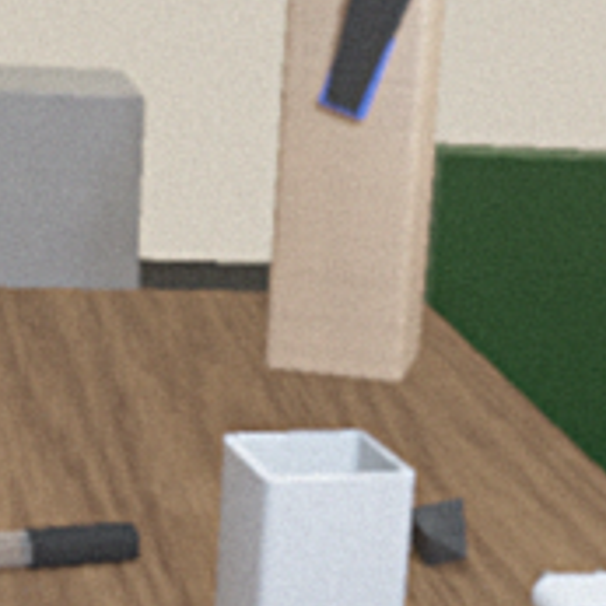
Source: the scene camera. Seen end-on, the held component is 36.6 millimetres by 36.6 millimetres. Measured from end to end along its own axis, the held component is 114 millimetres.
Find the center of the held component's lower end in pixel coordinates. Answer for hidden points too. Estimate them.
(343, 357)
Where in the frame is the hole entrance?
(317, 454)
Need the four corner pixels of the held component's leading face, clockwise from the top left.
(289, 336), (419, 349), (400, 381), (262, 366)
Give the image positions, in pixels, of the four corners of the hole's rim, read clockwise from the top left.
(232, 437), (358, 433), (405, 471), (273, 477)
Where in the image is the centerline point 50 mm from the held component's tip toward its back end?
(355, 174)
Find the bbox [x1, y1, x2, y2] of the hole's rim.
[232, 433, 405, 477]
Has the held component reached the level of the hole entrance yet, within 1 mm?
no
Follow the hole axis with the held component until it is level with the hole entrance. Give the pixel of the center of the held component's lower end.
(336, 448)
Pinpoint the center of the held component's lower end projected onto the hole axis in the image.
(323, 362)
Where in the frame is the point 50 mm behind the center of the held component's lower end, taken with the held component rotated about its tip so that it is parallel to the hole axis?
(355, 174)
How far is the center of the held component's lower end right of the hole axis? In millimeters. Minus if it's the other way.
5.1
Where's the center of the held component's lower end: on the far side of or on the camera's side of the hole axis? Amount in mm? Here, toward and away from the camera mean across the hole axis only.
Unclear from this view: probably between 3.0 mm to the far side and 18.0 mm to the far side. I'd look again from closer, or from another side.
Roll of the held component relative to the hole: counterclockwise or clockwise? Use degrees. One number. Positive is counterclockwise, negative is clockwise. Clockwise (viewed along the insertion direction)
-29.5
